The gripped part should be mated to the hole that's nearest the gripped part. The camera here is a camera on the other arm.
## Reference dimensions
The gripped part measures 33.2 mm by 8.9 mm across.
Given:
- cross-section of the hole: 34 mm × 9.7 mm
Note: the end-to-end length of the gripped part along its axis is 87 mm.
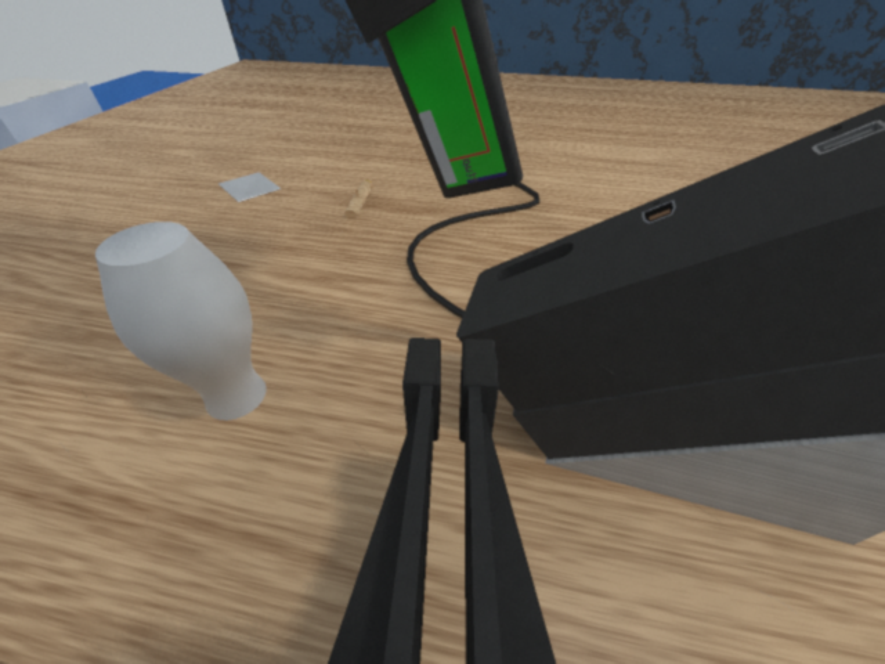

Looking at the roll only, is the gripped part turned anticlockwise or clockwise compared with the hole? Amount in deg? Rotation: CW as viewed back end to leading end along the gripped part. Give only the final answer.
2° clockwise
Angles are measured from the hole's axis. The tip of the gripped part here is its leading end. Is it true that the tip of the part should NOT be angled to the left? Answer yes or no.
yes
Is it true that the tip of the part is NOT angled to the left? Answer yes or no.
no
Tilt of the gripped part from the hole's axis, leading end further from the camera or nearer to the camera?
further
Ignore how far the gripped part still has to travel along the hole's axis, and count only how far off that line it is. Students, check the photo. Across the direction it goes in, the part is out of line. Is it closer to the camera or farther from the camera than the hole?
Farther
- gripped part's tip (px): (481,186)
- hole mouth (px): (532,262)
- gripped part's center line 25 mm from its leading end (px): (462,124)
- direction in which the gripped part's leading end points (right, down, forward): [0.35, 0.60, 0.72]
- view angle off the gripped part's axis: 61°
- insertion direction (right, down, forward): [0.56, 0.69, 0.45]
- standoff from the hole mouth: 34 mm
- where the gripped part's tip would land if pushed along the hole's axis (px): (521,252)
